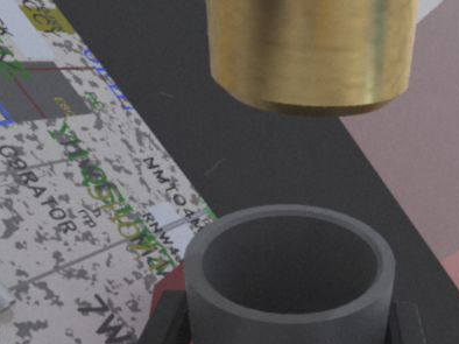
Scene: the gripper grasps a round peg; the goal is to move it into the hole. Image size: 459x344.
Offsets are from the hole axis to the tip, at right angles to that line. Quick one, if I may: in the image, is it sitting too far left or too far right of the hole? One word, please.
right

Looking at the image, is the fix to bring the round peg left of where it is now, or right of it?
The fix is to bring it left.

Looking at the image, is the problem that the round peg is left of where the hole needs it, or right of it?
It's right of it.
